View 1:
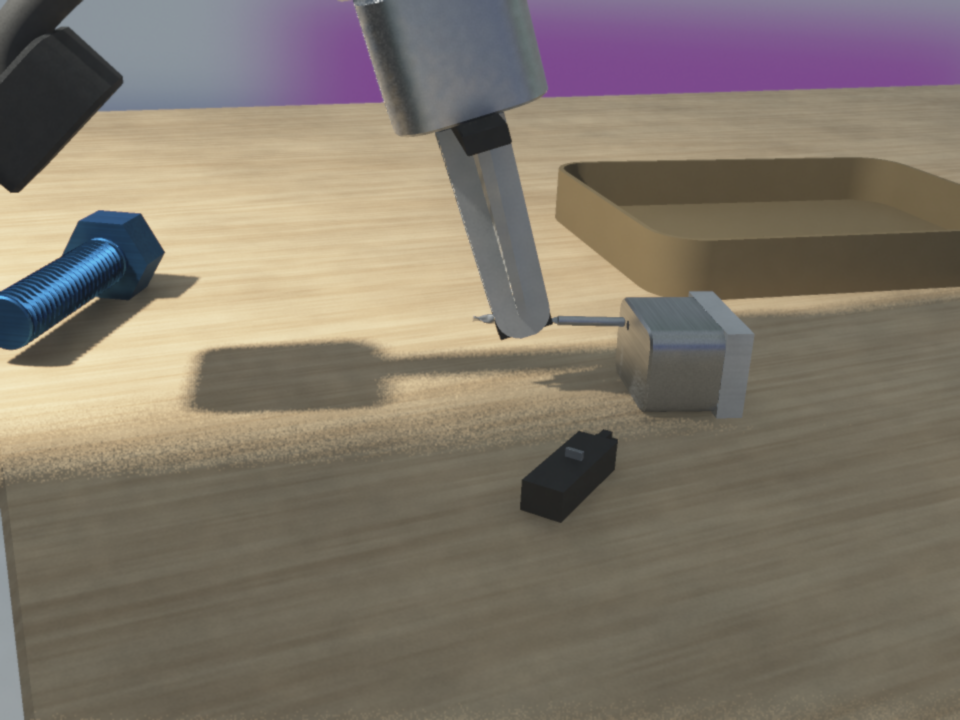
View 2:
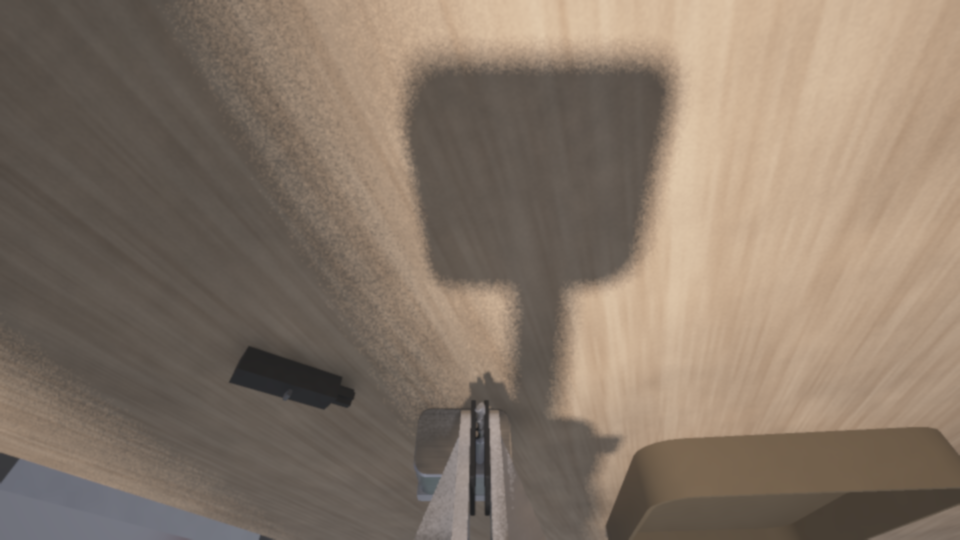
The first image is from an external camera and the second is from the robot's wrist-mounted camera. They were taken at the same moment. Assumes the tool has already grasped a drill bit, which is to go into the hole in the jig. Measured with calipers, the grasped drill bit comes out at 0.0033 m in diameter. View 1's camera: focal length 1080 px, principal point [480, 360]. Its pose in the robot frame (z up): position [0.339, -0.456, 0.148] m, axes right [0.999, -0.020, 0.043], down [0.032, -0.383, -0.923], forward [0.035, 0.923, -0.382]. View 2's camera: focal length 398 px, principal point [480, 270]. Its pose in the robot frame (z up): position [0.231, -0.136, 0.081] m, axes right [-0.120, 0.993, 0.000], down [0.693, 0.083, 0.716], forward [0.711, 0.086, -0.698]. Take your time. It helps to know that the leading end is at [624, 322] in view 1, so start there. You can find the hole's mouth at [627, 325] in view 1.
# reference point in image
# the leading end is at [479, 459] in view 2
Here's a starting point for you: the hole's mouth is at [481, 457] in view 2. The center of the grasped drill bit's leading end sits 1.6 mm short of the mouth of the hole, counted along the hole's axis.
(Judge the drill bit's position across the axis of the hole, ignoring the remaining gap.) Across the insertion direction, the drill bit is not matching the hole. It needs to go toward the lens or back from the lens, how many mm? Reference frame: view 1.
Back from the lens, 1.3 mm.
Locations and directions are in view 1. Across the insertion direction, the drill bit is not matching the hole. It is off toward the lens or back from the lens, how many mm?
Toward the lens, 1.3 mm.
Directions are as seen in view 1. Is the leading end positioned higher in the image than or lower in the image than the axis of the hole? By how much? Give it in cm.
higher, 0.11 cm
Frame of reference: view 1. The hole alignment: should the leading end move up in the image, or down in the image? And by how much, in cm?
down, 0.11 cm
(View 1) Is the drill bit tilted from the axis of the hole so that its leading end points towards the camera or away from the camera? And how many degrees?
away, 2°
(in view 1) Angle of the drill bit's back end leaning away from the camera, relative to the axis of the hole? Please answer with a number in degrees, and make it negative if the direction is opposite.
-2
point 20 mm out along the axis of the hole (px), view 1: [569, 325]
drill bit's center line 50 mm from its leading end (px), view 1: [477, 318]
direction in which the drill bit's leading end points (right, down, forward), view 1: [0.99, 0.02, 0.16]
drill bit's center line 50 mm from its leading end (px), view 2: [479, 408]
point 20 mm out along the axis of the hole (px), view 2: [483, 438]
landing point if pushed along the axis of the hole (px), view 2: [479, 461]
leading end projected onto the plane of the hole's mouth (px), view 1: [628, 322]
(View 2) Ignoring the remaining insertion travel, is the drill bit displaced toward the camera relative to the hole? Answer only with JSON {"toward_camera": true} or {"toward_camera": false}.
{"toward_camera": true}
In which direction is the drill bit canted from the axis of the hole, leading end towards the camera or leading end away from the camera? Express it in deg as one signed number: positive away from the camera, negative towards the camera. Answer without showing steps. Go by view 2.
2
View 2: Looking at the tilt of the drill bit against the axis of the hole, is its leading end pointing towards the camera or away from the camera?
away
